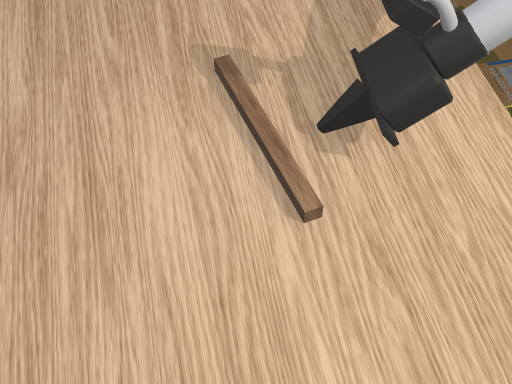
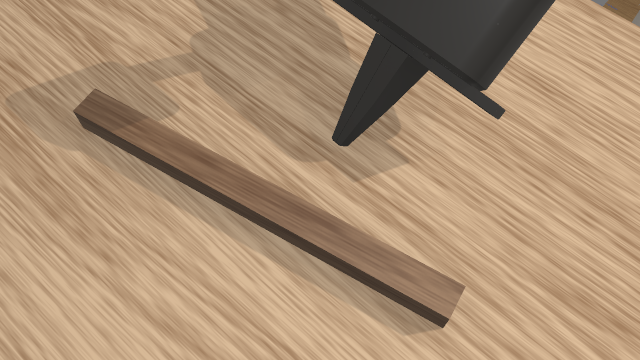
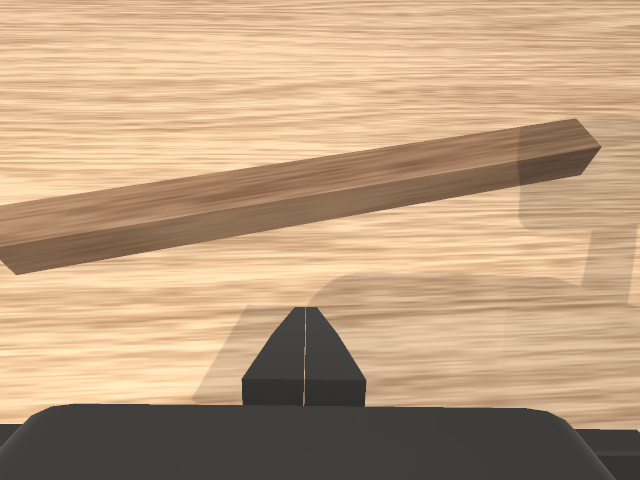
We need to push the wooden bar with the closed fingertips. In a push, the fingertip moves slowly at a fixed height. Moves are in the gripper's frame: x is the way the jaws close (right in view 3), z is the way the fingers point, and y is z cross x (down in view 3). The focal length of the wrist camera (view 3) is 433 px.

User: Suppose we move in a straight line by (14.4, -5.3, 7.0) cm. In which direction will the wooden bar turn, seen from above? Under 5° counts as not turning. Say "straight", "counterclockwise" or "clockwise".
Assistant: straight

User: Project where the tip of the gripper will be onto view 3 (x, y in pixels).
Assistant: (637, 140)
